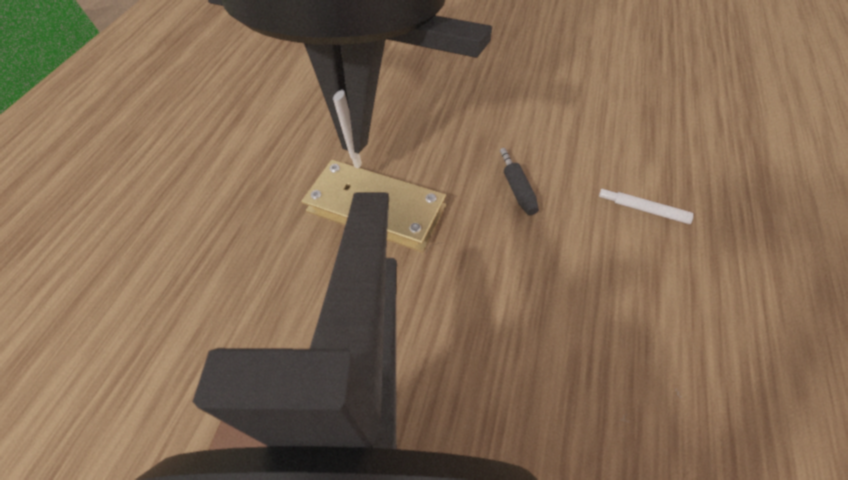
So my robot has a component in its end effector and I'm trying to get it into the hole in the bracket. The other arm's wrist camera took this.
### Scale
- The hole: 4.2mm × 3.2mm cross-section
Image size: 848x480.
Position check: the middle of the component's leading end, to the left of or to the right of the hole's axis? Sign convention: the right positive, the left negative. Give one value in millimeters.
8.3
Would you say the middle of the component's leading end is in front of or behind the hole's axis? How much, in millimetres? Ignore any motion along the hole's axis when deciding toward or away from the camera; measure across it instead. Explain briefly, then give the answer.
Tip at (358, 165), hole at (347, 186)
Gap along the axis ≈ 6.6 mm
Pushed straight in, it lands at (360, 173)
Its miss has a component of 8.8 px away from the viewer
Scale that way ≈ 1.51 px/mm
Offset = 8.8 / 1.51 = 5.8 mm
So: behind, 5.8 mm
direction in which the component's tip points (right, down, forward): [0.05, 0.54, 0.84]
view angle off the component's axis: 44 degrees
